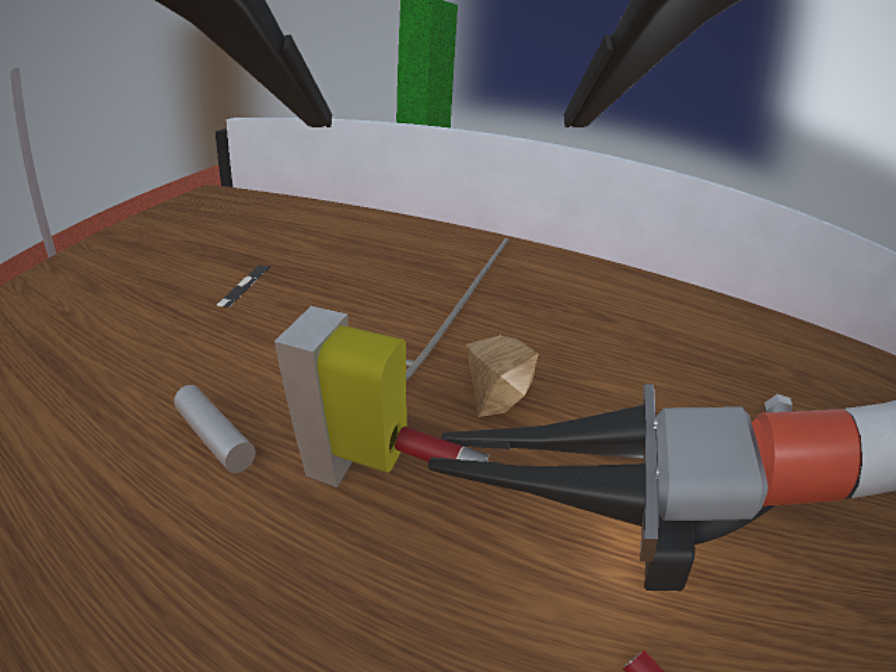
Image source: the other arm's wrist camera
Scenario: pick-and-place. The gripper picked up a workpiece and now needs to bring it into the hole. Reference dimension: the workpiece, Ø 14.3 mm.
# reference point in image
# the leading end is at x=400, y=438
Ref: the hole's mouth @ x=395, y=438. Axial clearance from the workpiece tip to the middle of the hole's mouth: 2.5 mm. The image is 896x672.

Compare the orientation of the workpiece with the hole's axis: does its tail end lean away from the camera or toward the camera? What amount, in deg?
toward, 3°
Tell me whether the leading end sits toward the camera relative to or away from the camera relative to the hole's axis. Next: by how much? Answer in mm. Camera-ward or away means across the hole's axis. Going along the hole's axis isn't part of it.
Unclear from this view: probably between 9.0 mm toward and 4.0 mm away. A closer look or another angle would help.
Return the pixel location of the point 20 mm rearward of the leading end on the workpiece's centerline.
x=433, y=449
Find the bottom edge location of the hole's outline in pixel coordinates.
x=391, y=451
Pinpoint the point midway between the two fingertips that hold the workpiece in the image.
x=436, y=450
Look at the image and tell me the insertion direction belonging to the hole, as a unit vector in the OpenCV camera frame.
[-0.95, -0.21, 0.21]
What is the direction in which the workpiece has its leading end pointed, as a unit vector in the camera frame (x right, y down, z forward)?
[-0.92, -0.26, 0.28]
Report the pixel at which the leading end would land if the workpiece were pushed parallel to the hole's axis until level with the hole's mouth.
x=396, y=436
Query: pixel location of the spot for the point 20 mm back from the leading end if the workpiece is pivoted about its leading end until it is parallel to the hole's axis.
x=434, y=447
